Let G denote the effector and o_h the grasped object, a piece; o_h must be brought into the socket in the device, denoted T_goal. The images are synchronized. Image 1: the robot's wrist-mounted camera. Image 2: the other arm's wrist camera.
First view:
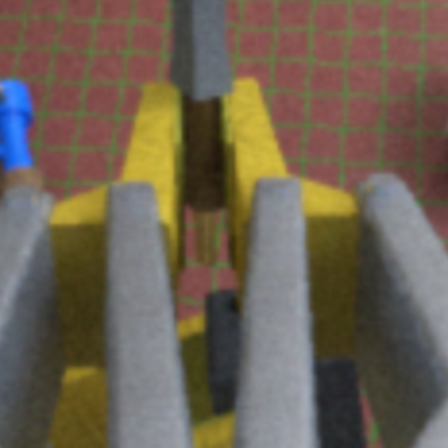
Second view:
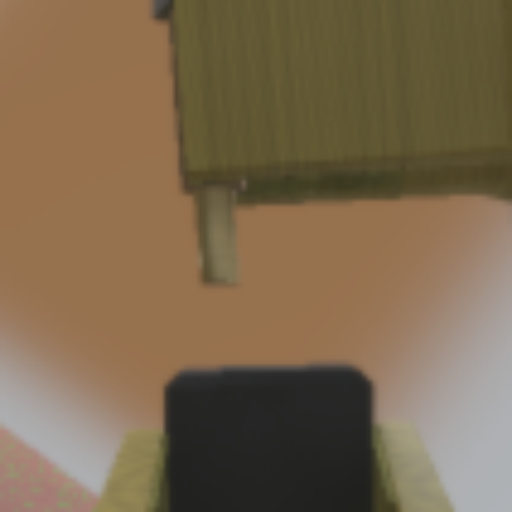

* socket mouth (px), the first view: (235, 304)
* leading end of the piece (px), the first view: (206, 259)
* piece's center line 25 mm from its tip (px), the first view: (202, 144)
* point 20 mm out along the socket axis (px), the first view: (220, 221)
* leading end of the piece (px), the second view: (220, 283)
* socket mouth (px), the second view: (221, 370)
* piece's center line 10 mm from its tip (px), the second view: (215, 210)
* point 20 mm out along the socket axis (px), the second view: (215, 226)
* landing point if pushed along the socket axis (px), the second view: (223, 371)
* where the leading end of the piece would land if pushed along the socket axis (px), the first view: (216, 308)

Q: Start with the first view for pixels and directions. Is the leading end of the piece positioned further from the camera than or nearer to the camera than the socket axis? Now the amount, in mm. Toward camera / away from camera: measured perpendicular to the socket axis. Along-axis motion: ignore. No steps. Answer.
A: 0.1 mm nearer

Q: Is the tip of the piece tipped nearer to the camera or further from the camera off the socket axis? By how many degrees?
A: 1.5° nearer

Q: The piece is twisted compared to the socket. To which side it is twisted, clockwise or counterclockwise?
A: Counterclockwise

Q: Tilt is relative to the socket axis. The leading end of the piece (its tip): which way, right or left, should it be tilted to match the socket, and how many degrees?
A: Right, 7.9°

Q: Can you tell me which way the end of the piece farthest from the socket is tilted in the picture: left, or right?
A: Right

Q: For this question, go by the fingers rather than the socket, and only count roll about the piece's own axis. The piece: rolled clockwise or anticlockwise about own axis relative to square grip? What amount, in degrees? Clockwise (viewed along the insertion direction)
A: Hard to tell from this view: probably between 3.0° clockwise and 30.0° anticlockwise. A closer look or another angle would help.
